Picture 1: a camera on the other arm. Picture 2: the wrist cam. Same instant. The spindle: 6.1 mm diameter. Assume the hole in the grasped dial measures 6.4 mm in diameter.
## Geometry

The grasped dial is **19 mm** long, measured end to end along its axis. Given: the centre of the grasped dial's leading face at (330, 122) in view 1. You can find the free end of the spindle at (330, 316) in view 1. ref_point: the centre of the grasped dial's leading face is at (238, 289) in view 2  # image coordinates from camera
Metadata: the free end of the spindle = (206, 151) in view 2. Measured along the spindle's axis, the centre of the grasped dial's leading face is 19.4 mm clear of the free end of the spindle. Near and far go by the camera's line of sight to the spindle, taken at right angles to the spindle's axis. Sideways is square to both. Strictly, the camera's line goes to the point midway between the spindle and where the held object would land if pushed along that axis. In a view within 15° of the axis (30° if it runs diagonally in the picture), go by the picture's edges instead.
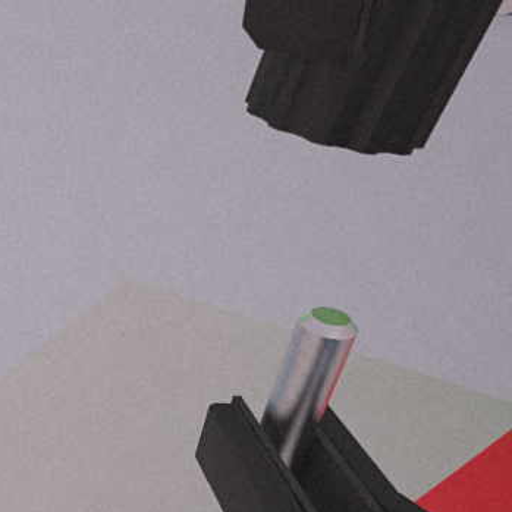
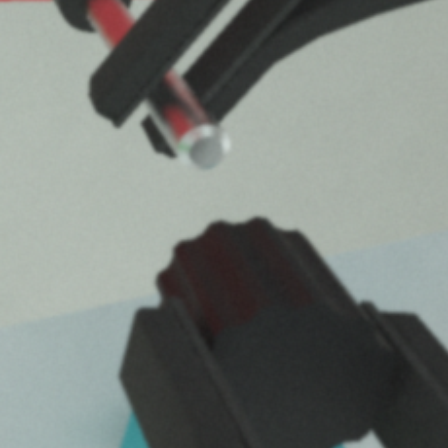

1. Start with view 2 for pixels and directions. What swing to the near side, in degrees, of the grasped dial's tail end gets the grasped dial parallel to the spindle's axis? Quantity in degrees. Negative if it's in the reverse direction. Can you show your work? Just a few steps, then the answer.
If it were straight, the grasped dial would be seen about 37° from end-on
It's seen about 31° from end-on
Its tail end leans 37 - 31 = 6° to the near side, so its leading end points to the far side
So: -6

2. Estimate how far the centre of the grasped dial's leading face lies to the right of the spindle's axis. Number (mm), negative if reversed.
-5.2

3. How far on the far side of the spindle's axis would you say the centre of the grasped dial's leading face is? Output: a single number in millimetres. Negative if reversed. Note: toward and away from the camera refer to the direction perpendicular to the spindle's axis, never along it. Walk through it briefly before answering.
View 2: leading end at (238, 289), spindle at (206, 151)
View 1: leading end at (330, 122), spindle at (330, 316)
Let g be the gap along the axis, d the offset away from view 2's camera, and s the offset to the right in view 2
s ≈ -5.2 mm
In view 2 it looks 14.3 mm out along the axis: 0.5 g + 0.86 d + 0.03 s = 14.3
In view 1 it looks 19.0 mm out along the axis: 0.89 g - 0.1 d - 0.45 s = 19.0
Solving: g = 19.3 mm, d = 5.6 mm
So: 5.6
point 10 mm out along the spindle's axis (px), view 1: (363, 234)
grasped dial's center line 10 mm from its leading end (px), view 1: (377, 20)
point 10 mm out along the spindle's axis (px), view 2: (232, 188)
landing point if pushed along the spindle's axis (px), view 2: (188, 206)
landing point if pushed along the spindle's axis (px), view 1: (276, 285)
